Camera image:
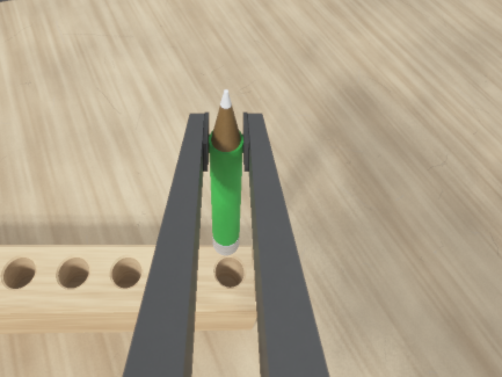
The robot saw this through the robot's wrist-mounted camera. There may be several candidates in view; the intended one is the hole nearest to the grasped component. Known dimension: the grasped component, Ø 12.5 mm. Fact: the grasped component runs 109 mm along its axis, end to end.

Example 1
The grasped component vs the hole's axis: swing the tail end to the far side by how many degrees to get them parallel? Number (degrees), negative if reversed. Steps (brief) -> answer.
Lower end at [226, 243]
50 mm back along its center line: [226, 187]
If it were straight, that would be at [238, 187]
The difference has a component of 2.9 px to the near side
At about 2.24 px/mm, that's 2.9 / 2.24 = 1.3 mm
Its tail end leans asin(1.3 / 50) = 1° that way, so its lower end points to the far side
Final answer: 1
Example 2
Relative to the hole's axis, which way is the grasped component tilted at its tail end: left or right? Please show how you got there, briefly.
Lower end at [226, 243]
50 mm back along its center line: [226, 187]
If it were straight, that would be at [238, 187]
The difference has a component of 11.6 px left
At about 2.49 px/mm, that's 11.6 / 2.49 = 4.7 mm
Its tail end leans asin(4.7 / 50) = 5° that way, so its lower end points right
Final answer: Left
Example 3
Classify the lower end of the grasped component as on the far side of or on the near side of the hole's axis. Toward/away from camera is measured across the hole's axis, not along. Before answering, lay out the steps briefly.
Lower end at [226, 243], hole at [229, 271]
Gap along the axis ≈ 18.3 mm
Pushed straight in, it lands at [222, 259]
Its miss has a component of 9.1 px to the far side
Scale that way ≈ 2.06 px/mm
Offset = 9.1 / 2.06 = 4.4 mm
Final answer: Far side
